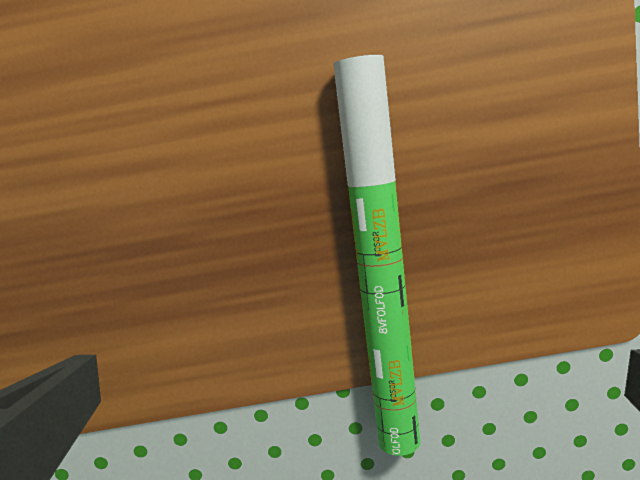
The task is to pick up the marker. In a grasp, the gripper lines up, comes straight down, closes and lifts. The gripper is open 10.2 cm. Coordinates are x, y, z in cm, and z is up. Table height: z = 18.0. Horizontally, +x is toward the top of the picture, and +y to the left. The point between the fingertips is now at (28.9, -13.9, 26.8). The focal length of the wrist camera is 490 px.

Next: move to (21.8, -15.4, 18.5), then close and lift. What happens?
It's held firmly, and lifts cleanly.

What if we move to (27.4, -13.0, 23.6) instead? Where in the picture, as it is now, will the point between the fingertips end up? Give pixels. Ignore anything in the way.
(317, 368)

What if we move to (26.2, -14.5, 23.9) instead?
(374, 415)

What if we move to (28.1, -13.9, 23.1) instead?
(350, 335)

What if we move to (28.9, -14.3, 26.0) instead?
(382, 356)
